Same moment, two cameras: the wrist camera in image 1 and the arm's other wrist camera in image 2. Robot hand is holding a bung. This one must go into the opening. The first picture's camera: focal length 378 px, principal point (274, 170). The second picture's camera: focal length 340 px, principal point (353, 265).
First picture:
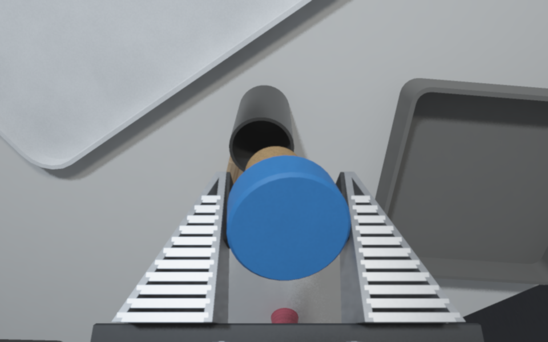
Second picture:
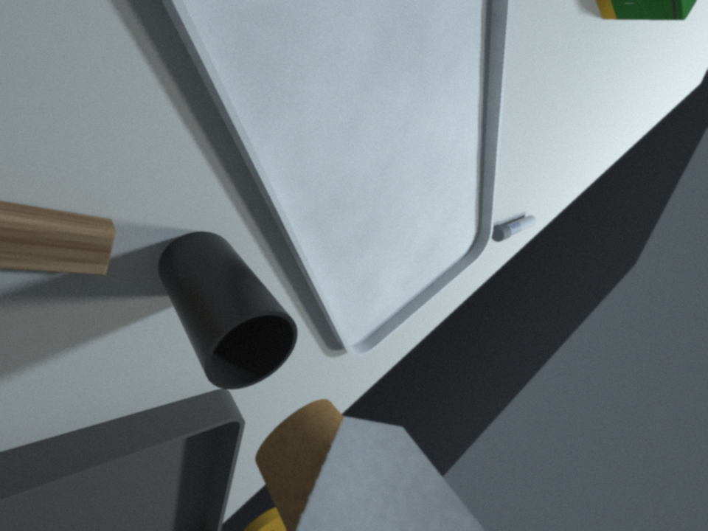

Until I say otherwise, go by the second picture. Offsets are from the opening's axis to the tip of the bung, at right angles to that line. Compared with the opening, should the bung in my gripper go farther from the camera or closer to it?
It should go closer to the camera.
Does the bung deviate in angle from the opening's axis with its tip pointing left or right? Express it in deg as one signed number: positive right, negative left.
-1
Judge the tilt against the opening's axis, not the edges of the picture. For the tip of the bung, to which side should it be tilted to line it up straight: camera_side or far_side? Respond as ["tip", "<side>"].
["tip", "far_side"]
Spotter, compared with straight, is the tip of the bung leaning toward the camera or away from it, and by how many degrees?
Toward the camera, 7°
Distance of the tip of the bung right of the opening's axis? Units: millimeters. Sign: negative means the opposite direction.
-2.2
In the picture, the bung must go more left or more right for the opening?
More right
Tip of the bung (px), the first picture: (274, 174)
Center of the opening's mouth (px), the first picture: (261, 148)
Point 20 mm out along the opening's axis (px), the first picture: (260, 168)
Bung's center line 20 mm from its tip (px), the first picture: (281, 198)
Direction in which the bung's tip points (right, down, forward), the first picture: [-0.11, -0.38, 0.92]
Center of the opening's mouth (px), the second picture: (254, 351)
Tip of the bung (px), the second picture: (295, 432)
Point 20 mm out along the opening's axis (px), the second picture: (286, 400)
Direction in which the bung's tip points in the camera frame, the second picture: [-0.63, -0.55, 0.54]
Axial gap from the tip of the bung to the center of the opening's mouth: 25.8 mm
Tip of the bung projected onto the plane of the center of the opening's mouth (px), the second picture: (254, 365)
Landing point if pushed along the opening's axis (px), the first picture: (274, 147)
